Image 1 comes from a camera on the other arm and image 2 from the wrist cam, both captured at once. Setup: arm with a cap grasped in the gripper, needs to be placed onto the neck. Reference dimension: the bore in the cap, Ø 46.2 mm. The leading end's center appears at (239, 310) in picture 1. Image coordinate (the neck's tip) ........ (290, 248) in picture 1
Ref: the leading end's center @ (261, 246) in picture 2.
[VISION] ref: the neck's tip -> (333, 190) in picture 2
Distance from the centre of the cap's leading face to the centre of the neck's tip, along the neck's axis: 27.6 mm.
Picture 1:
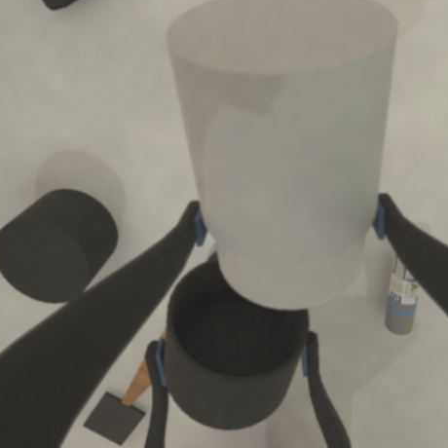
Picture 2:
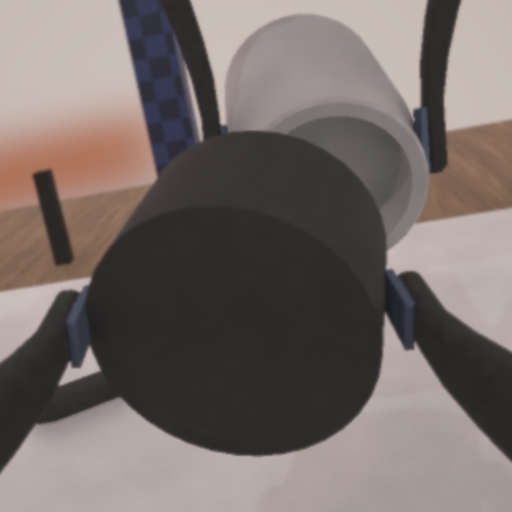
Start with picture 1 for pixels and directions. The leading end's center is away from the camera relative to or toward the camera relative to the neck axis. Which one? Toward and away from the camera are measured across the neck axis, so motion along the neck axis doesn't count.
Toward
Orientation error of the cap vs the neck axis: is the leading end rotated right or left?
Right
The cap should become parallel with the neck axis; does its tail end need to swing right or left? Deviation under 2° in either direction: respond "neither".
Right
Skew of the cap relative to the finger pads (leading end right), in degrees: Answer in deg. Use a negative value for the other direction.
12.8
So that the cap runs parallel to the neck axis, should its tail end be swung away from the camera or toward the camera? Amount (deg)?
0.0°
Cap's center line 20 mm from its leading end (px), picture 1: (233, 343)
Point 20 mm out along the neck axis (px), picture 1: (292, 288)
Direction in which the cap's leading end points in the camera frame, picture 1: [0.17, -0.81, -0.57]
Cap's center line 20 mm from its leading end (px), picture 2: (242, 301)
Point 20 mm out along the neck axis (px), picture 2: (347, 232)
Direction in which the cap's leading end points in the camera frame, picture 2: [0.20, -0.45, 0.87]
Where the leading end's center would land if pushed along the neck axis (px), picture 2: (254, 186)
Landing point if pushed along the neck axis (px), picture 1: (231, 257)
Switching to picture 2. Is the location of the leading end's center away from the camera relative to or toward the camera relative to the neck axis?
Toward
